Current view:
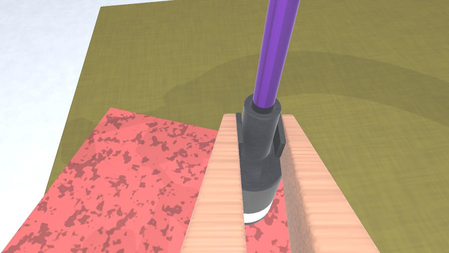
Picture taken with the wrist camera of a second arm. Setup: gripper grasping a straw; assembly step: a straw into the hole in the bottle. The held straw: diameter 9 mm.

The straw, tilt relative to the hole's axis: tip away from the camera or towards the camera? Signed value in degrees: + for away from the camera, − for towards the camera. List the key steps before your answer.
If it were straight, the straw would be seen about 45° from end-on
It's seen about 45° from end-on
Its back end leans 45 - 45 = 0°
Answer: 0
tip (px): [263, 100]
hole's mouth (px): [262, 104]
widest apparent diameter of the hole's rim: 25 px
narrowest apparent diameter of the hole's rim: 18 px
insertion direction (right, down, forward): [-0.04, 0.63, 0.77]

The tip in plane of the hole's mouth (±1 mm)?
no
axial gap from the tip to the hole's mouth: 2.9 mm
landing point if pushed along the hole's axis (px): [262, 104]
